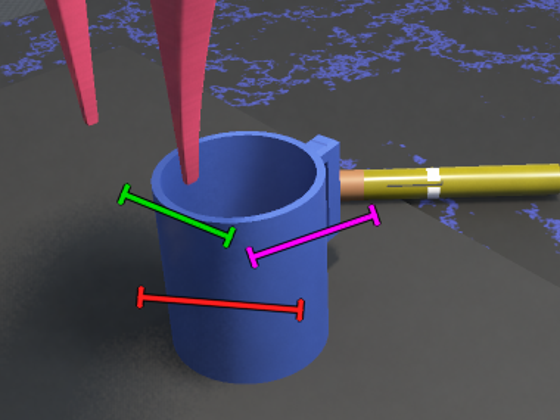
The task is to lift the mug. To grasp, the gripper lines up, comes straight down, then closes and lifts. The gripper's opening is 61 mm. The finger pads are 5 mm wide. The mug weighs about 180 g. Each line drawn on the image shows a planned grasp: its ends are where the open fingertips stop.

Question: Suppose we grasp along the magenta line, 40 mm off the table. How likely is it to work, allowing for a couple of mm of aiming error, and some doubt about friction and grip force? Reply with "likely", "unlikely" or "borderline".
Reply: likely
